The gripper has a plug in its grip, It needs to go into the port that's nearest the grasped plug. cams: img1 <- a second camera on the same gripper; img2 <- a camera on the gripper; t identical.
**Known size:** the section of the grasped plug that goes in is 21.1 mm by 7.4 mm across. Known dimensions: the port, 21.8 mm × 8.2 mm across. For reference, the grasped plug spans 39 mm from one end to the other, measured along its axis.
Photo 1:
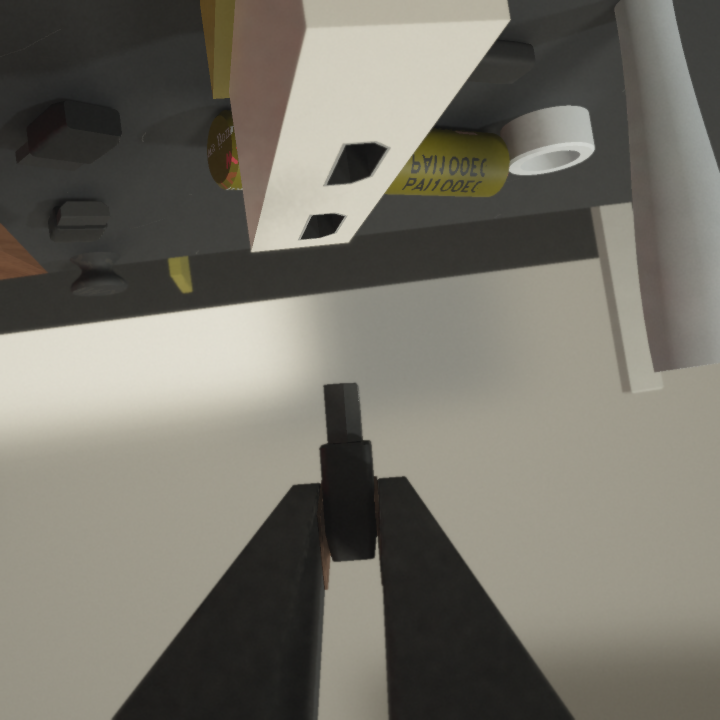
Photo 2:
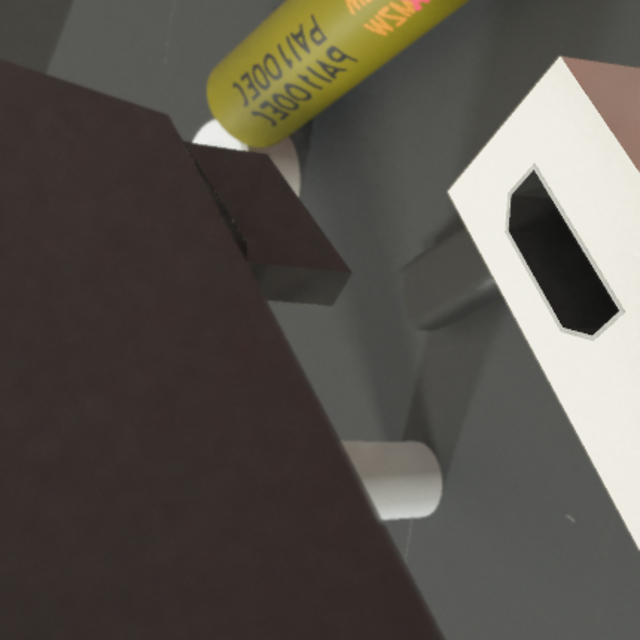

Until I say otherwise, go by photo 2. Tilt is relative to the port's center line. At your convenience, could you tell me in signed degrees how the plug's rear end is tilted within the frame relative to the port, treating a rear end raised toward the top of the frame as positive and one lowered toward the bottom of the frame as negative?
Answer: +3°
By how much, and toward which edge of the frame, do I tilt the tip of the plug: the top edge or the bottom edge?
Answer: 3° toward the top edge
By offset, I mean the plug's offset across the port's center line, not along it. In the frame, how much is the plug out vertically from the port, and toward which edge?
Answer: 1 mm, toward the top edge
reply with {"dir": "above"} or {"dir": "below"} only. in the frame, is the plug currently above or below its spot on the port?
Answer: {"dir": "above"}
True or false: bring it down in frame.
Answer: True
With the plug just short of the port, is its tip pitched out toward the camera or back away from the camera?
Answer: Back away from the camera
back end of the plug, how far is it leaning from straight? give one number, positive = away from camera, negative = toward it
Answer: -3°
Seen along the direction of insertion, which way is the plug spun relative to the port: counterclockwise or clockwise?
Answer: It's spun counterclockwise.
